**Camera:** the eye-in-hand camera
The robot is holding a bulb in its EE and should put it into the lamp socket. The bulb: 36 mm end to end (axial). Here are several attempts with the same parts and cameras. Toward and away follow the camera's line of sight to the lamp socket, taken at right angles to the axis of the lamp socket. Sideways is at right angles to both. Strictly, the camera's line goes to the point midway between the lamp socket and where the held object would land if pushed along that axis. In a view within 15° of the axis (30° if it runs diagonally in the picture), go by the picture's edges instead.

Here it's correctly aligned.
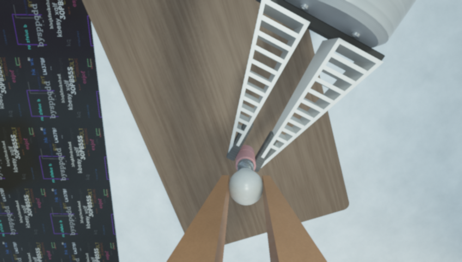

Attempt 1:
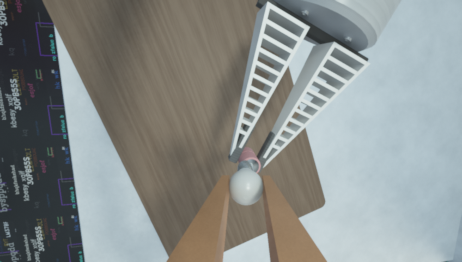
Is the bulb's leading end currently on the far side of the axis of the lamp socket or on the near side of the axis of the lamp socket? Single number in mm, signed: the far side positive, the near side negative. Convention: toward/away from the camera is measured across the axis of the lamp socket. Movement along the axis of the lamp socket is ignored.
-2
